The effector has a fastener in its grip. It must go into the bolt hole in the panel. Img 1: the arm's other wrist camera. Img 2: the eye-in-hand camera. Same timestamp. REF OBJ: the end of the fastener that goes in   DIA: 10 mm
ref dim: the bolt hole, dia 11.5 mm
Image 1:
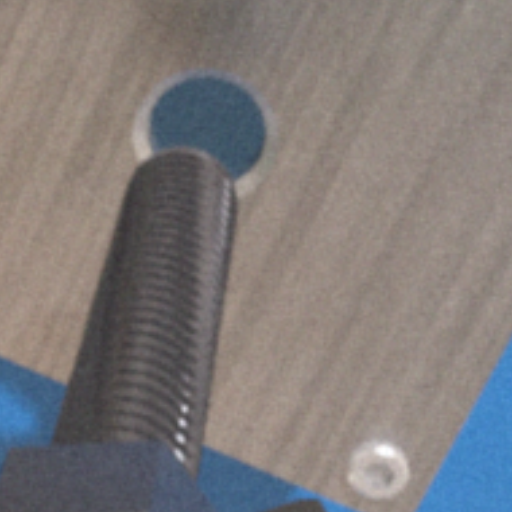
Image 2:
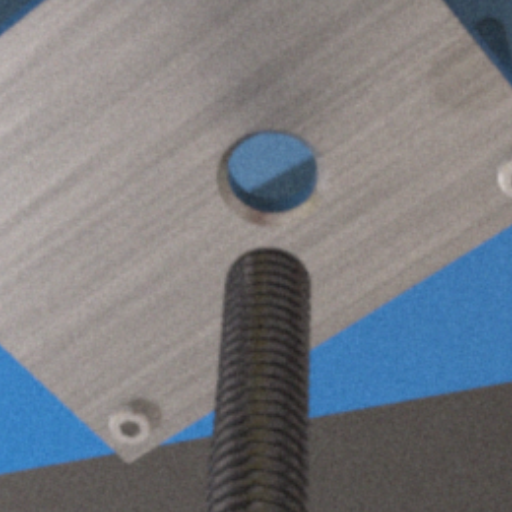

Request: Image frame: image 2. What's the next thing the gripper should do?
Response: Swing the fastener's rear end 2.2° toward the camera, pivoting on its leading end. Move the fastener 2 mm toward the camera. Then push it straight in.
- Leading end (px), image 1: (182, 197)
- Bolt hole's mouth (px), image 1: (206, 137)
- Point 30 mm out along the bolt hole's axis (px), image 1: (186, 271)
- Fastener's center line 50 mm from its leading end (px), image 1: (118, 484)
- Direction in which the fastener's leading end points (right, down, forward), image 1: [0.13, -0.25, 0.96]
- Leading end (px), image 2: (268, 279)
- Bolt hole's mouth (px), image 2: (272, 179)
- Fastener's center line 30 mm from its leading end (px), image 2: (259, 458)
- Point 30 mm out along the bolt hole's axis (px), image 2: (265, 317)
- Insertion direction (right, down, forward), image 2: [0.05, -0.52, 0.85]
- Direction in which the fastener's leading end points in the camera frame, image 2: [0.06, -0.55, 0.83]
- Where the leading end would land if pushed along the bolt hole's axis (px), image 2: (272, 194)
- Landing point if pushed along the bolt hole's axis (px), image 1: (195, 117)
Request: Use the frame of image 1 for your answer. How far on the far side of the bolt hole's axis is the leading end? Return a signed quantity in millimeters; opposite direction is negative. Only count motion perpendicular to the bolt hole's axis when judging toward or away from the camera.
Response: -2
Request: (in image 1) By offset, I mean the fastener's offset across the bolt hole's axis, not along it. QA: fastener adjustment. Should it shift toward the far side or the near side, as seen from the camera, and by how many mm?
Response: Far side, 2 mm
